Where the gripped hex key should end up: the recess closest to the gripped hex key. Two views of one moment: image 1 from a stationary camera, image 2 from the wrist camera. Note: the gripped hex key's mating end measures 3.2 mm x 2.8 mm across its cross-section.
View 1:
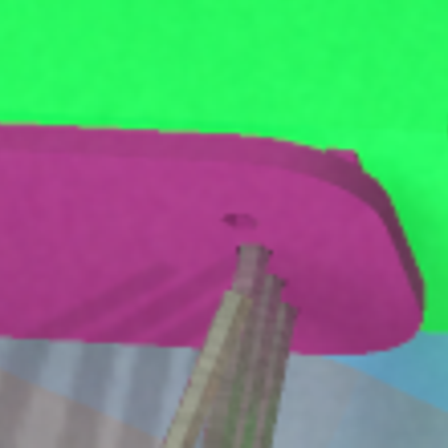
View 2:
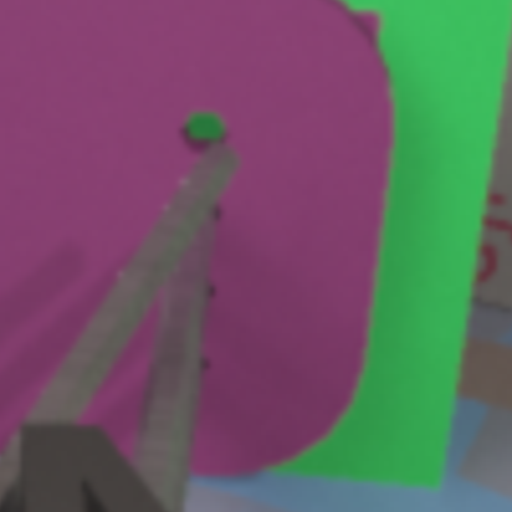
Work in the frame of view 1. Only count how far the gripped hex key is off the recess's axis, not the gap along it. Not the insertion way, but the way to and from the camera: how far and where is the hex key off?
1.9 mm too close to the camera
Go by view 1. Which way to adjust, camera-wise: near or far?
Far.
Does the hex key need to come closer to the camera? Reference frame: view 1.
No.
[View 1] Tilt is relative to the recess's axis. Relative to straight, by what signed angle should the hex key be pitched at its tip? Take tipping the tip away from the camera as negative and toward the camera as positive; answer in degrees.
-10°
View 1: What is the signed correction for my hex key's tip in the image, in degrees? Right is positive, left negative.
-11°
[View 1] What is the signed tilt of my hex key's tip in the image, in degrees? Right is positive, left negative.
11°
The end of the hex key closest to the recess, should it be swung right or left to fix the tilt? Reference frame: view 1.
It should be swung left.
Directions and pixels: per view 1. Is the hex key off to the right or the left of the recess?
It's off to the right.
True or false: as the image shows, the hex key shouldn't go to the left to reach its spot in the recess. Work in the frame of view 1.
False
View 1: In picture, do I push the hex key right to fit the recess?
No
